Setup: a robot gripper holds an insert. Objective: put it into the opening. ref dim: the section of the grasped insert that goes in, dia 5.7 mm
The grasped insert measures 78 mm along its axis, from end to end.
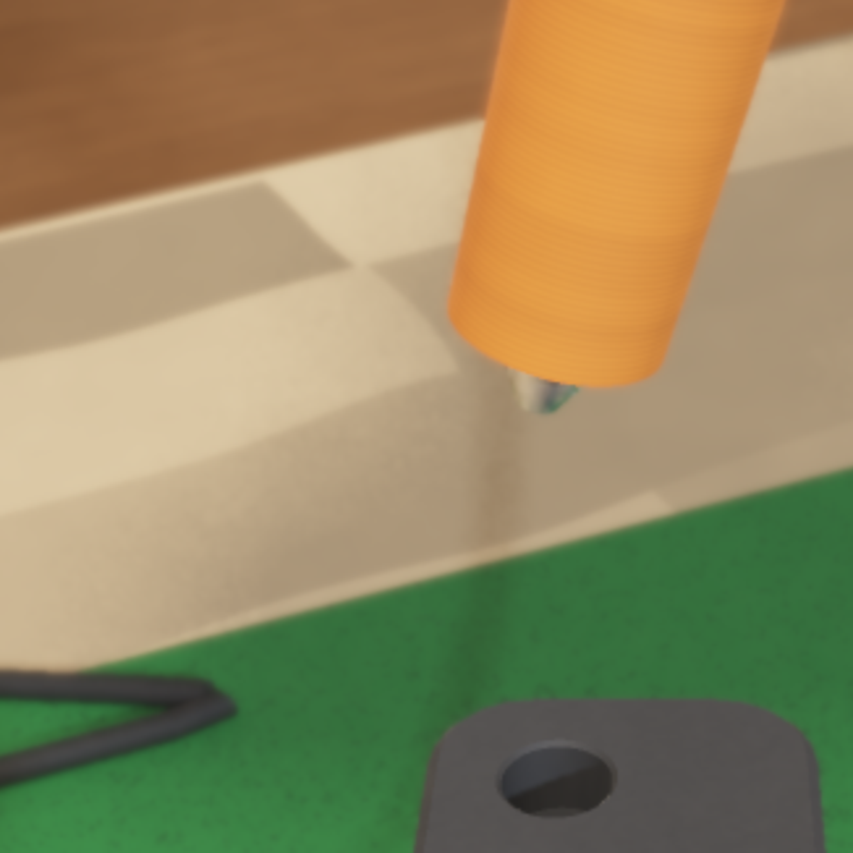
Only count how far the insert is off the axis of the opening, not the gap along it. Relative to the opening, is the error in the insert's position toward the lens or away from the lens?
Away from the lens
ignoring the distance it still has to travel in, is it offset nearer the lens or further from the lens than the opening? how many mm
further from the lens, 8.9 mm
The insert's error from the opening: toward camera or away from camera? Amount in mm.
Away from camera, 8.9 mm.
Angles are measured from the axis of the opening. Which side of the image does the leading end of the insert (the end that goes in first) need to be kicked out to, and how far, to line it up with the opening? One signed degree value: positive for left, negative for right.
-15°
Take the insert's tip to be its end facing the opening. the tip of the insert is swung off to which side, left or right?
left
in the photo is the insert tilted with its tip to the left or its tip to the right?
left
